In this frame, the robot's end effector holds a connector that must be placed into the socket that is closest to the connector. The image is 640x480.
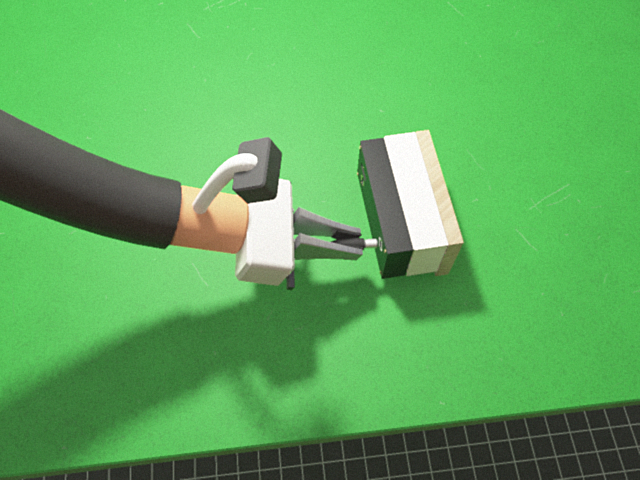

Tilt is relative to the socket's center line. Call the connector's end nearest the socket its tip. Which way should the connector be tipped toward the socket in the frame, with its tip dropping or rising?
rising
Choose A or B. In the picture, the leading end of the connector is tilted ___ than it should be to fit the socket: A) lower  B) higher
A
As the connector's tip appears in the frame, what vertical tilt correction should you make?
Tip tilted up
